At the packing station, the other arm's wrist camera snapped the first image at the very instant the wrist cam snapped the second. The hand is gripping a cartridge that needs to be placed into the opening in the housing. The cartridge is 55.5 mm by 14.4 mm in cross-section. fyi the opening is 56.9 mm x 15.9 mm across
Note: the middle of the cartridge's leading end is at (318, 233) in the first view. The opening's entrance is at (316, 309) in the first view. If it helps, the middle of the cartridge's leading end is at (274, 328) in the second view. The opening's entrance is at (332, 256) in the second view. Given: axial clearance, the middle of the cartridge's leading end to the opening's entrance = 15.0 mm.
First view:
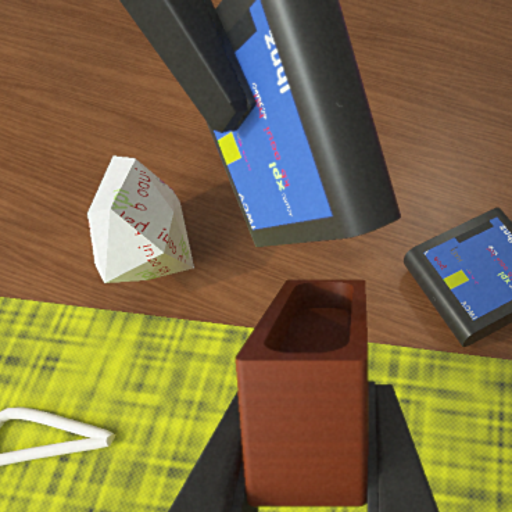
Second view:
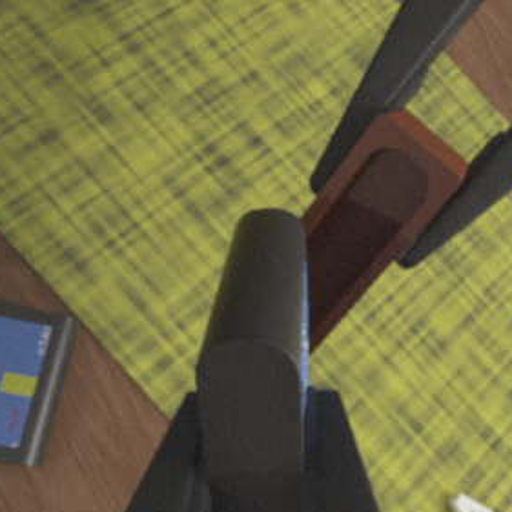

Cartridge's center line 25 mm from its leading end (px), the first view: (282, 130)
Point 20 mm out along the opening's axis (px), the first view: (314, 219)
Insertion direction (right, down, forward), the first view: [0.00, 0.95, 0.31]
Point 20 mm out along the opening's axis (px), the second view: (308, 281)
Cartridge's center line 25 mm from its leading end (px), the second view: (267, 396)
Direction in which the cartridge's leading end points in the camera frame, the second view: [-0.01, -0.50, 0.87]
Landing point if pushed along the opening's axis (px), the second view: (294, 306)
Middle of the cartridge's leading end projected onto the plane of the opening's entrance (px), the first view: (319, 292)
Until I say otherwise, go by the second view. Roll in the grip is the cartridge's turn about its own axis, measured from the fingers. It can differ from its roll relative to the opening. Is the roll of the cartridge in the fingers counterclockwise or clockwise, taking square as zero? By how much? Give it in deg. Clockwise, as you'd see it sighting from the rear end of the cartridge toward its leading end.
0°
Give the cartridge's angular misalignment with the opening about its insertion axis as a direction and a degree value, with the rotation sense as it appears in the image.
anticlockwise 37 deg
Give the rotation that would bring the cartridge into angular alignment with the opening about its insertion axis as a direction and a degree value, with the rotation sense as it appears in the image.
clockwise 37 deg
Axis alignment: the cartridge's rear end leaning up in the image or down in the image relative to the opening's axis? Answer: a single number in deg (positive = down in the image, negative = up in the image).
+9
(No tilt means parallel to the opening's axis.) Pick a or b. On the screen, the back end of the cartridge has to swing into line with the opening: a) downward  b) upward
b
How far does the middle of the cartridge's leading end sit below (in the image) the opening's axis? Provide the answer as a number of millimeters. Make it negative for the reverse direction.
+13.0
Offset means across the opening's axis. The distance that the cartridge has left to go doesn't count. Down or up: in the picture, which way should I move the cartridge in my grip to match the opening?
up
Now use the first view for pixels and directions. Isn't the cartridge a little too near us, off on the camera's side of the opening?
No
